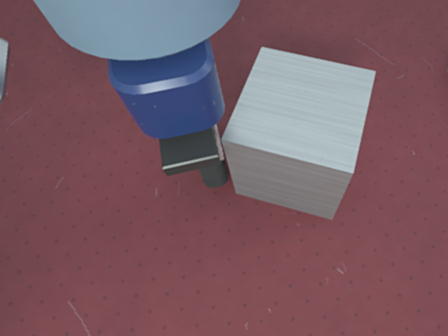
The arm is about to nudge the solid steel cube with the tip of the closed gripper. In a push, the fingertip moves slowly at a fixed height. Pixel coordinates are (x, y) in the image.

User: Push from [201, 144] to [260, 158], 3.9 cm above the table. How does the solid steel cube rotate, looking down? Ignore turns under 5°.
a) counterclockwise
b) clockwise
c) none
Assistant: a
